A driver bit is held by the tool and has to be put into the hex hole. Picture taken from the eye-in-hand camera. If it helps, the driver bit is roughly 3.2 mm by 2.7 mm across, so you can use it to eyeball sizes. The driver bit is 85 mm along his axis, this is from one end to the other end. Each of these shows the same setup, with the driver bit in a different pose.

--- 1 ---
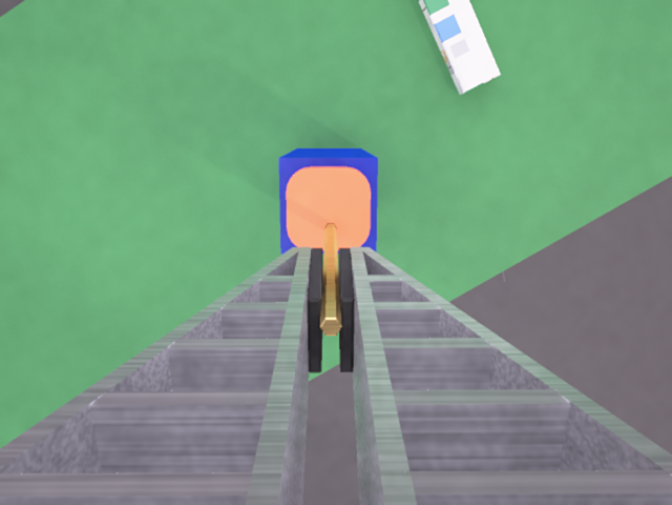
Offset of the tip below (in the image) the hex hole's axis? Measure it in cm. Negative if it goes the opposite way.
0.0

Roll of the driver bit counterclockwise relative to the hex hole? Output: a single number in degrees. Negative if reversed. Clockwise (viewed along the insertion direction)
0

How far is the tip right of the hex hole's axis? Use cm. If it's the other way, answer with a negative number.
0.0

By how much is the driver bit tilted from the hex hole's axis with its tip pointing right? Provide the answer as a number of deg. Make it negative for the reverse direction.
0

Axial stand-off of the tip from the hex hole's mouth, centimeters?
Hard to tell from nearly end-on: probably 0 to 0.8 cm. A side view would help.

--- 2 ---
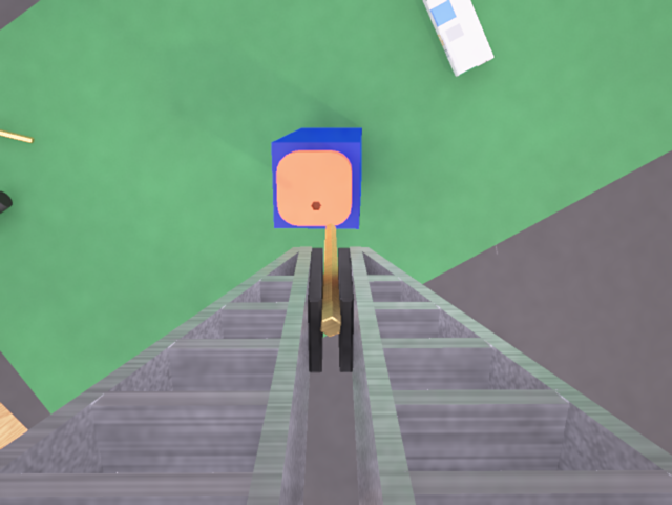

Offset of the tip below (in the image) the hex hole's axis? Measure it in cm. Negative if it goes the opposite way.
0.2

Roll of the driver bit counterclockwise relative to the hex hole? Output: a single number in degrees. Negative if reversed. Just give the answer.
23

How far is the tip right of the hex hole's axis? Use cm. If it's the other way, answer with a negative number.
0.6

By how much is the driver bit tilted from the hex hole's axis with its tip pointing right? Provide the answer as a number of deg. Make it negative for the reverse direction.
-4

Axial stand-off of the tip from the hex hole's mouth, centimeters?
Hard to tell from nearly end-on: probably 1.1 to 3.1 cm. A side view would help.

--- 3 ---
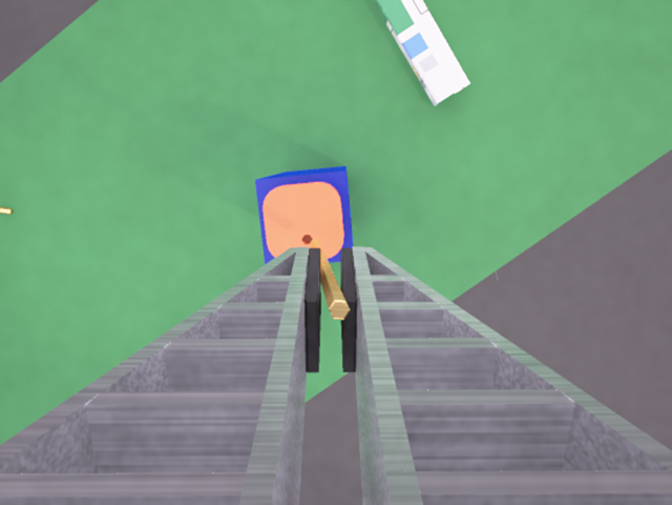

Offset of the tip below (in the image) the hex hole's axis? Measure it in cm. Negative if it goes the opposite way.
0.0

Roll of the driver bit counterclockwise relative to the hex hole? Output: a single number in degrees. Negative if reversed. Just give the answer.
-10

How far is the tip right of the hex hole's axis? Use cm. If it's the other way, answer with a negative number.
0.3

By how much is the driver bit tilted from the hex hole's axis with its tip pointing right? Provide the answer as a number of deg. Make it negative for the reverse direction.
-6

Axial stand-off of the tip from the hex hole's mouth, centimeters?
Hard to tell from nearly end-on: probably 0.2 to 2.1 cm. A side view would help.

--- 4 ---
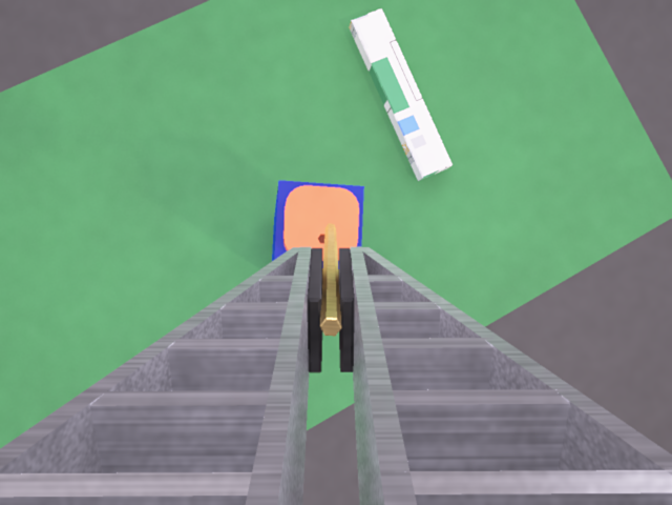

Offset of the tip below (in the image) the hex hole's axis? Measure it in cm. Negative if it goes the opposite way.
-0.1

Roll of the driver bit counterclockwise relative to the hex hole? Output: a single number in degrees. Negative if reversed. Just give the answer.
-1

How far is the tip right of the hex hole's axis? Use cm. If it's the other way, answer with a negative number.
0.0

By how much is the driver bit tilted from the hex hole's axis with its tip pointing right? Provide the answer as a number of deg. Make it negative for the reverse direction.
6

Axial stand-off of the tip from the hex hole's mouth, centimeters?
Hard to tell from nearly end-on: probably 1 to 2.9 cm. A side view would help.

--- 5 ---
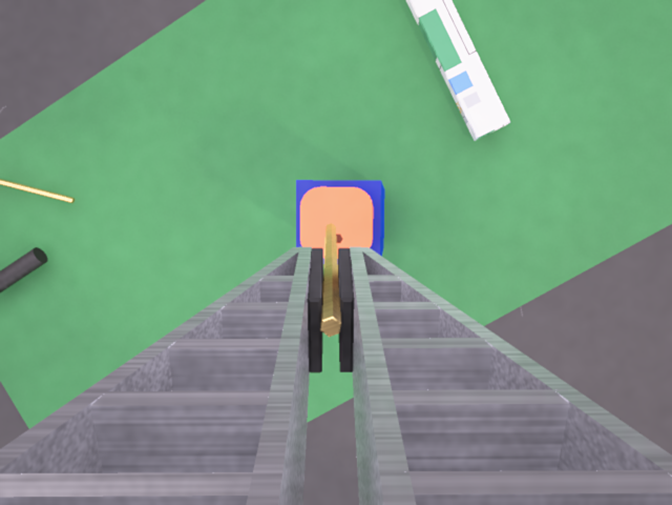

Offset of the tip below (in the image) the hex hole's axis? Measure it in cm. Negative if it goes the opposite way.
-0.4

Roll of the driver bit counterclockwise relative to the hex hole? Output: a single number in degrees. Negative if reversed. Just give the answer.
20

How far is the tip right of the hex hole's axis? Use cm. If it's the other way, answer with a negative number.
0.0

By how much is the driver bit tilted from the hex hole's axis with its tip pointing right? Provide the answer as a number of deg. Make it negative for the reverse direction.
-6

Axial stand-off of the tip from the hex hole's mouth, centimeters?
Hard to tell from nearly end-on: probably 1.4 to 3.4 cm. A side view would help.

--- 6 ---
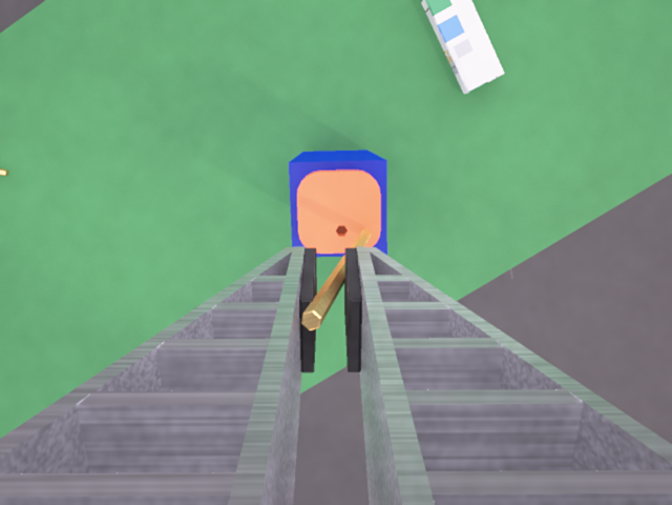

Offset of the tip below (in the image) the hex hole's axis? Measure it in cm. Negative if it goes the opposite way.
0.0

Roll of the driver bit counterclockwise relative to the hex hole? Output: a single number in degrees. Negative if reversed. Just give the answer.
17

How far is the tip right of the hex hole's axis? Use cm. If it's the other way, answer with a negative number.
0.7

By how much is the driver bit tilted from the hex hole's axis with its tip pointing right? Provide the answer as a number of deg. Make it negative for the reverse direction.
9

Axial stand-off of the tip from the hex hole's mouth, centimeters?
Hard to tell from nearly end-on: probably 0 to 1 cm. A side view would help.

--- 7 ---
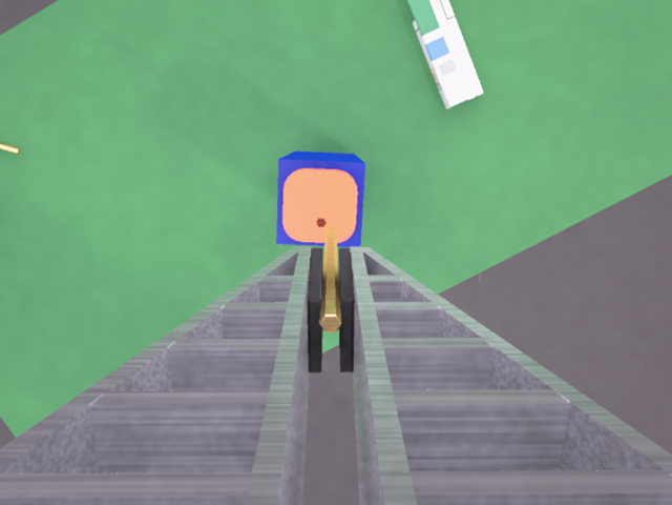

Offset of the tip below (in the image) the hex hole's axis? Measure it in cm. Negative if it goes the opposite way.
-0.1

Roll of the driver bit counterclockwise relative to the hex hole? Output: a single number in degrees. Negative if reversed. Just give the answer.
4

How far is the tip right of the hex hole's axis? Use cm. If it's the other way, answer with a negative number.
0.3

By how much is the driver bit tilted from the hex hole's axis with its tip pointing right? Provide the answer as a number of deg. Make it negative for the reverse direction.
0

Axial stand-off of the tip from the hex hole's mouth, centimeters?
Hard to tell from nearly end-on: probably 1.3 to 3.2 cm. A side view would help.

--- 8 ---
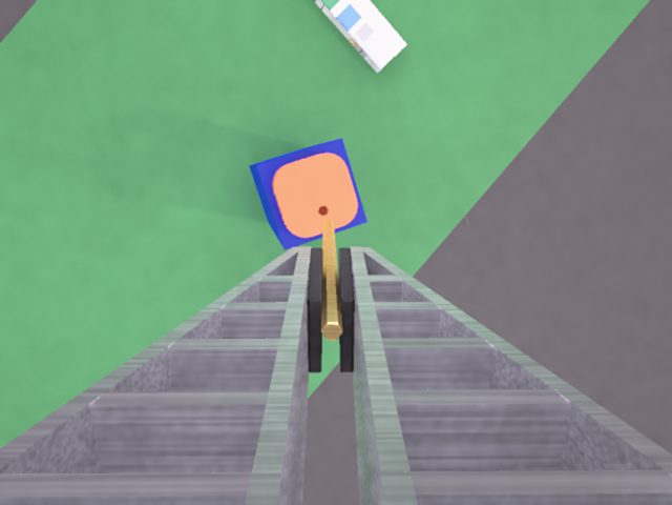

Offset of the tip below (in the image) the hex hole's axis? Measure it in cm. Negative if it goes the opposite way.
0.3

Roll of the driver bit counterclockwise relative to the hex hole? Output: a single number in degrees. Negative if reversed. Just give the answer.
-20

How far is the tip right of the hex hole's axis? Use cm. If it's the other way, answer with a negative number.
-0.1

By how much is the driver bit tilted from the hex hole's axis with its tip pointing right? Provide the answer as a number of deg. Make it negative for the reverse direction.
9

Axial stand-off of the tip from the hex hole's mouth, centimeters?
Hard to tell from nearly end-on: probably 0.6 to 2.5 cm. A side view would help.
